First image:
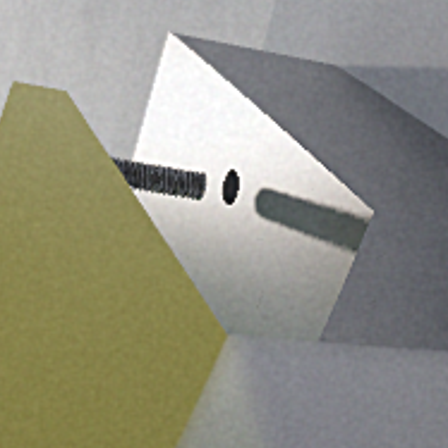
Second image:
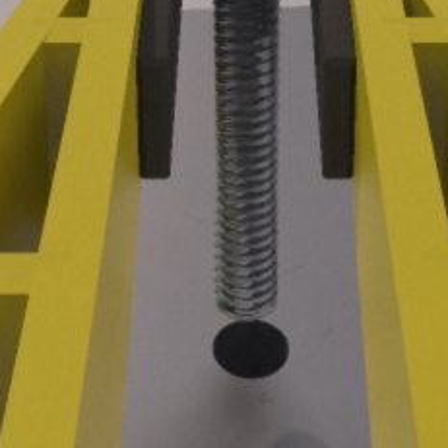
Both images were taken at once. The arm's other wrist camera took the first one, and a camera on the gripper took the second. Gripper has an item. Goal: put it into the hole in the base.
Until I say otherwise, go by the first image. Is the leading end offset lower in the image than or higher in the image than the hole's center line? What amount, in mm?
lower, 0.5 mm
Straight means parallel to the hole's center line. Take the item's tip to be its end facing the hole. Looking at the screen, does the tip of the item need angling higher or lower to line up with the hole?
Higher
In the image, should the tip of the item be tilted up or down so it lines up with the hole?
up
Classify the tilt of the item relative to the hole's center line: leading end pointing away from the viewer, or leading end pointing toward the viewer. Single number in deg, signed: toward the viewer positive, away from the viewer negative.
8
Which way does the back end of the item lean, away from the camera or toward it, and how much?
Away from the camera, 8 degrees.
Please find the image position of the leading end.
[202, 186]
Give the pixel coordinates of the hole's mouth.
[230, 187]
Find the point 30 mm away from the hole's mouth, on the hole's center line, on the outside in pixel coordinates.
[87, 169]
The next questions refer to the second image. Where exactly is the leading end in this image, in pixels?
[246, 302]
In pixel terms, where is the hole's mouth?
[250, 348]
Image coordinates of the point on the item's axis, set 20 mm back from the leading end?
[246, 117]
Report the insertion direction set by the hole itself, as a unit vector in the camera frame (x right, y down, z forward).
[-0.03, 0.86, 0.51]
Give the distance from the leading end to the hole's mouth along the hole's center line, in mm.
6.1 mm
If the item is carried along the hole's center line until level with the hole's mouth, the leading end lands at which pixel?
[244, 348]
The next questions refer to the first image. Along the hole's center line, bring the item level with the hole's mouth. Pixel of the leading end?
[229, 189]
